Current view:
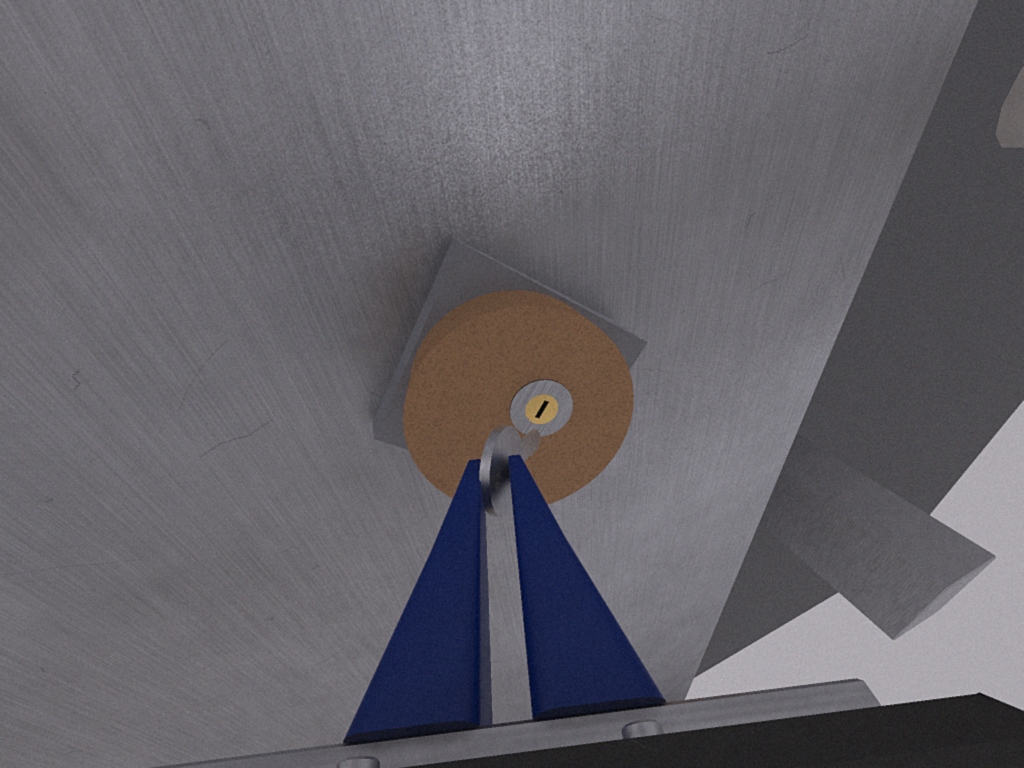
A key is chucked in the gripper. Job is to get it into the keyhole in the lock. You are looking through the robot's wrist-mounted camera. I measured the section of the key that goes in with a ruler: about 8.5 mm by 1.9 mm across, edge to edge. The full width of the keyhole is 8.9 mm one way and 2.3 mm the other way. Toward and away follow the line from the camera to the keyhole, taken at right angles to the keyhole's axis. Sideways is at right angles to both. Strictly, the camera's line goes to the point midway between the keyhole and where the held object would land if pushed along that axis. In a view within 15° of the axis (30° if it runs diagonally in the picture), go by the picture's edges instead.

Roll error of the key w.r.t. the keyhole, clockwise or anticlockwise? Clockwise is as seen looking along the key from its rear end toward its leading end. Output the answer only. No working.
Anticlockwise
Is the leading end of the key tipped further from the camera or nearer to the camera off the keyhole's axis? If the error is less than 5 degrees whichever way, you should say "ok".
Further
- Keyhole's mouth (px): [541, 409]
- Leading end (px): [537, 438]
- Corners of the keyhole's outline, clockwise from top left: [544, 400], [549, 401], [539, 418], [534, 416]
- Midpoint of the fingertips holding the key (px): [495, 466]
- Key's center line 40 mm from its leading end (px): [494, 479]
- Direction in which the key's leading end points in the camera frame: [0.37, -0.15, 0.92]
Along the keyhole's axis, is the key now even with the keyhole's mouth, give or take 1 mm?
No
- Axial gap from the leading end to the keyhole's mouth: 20.7 mm
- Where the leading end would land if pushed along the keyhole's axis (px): [527, 411]
